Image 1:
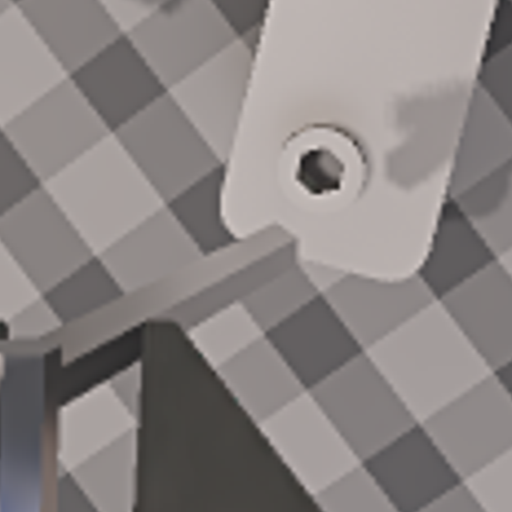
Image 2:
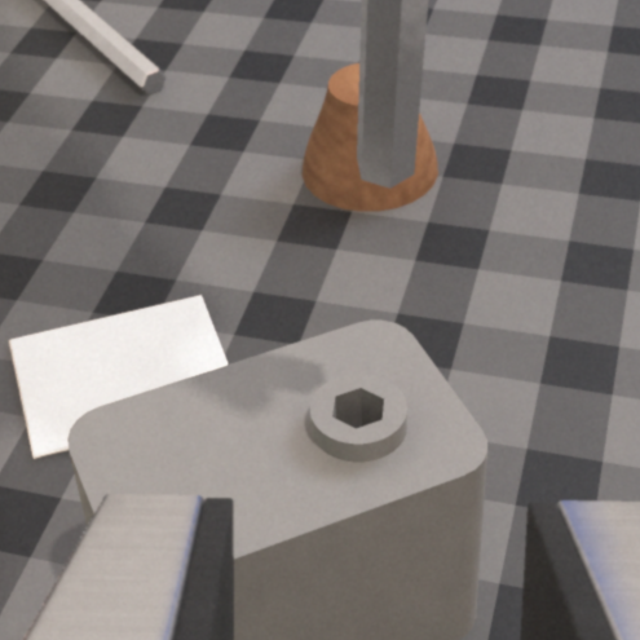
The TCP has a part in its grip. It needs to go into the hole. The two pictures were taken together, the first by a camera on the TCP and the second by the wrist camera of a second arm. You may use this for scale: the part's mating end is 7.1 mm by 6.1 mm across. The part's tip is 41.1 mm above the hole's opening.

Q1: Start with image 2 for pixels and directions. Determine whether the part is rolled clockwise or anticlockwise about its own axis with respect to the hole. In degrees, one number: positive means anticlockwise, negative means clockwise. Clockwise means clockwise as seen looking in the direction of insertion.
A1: 14
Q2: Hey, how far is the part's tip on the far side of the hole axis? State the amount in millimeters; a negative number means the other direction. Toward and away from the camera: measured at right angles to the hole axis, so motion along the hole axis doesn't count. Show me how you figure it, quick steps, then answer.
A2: Tip at [385, 168], hole at [358, 407]
Gap along the axis ≈ 41.1 mm
Pushed straight in, it lands at [386, 415]
Its miss has a component of 7.4 px nearer to the camera
Scale that way ≈ 5.33 px/mm
Offset = 7.4 / 5.33 = 1.4 mm
=> -1.4
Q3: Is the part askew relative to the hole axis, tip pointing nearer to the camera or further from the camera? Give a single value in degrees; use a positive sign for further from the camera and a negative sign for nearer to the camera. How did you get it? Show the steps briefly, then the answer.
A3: Tip at [385, 168]
20 mm back along its center line: [392, 36]
If it were straight, that would be at [384, 13]
The difference has a component of 19.4 px nearer to the camera
At about 4.87 px/mm, that's 19.4 / 4.87 = 4.0 mm
Its back end leans asin(4.0 / 20) = 12° that way, so its tip points further from the camera
=> 12
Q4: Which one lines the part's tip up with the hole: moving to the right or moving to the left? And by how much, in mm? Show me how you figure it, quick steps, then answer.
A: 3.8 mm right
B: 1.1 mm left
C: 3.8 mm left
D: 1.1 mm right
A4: Tip at [385, 168], hole at [358, 407]
Gap along the axis ≈ 41.1 mm
Pushed straight in, it lands at [386, 415]
Its miss has a component of 27.7 px to the right
Scale that way ≈ 7.37 px/mm
Offset = 27.7 / 7.37 = 3.8 mm
=> C
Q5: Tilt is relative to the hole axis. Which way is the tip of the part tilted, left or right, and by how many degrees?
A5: Left, 2 degrees
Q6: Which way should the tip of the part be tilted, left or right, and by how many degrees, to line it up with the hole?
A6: Right, 2 degrees
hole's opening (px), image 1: [320, 170]
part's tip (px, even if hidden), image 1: [275, 249]
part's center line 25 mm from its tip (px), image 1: [219, 279]
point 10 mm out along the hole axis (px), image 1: [316, 184]
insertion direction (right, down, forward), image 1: [0.14, -0.09, 0.99]
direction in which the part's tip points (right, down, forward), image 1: [0.32, 0.01, 0.95]
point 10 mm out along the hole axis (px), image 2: [357, 354]
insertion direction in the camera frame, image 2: [0.05, 0.75, 0.66]
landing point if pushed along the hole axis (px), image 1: [297, 183]
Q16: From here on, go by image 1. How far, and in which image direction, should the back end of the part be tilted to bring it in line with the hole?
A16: 10° to the right
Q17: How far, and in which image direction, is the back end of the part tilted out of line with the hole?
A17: 10° to the left
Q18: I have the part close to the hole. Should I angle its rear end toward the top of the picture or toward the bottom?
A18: Bottom
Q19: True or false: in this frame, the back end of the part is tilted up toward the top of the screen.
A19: True
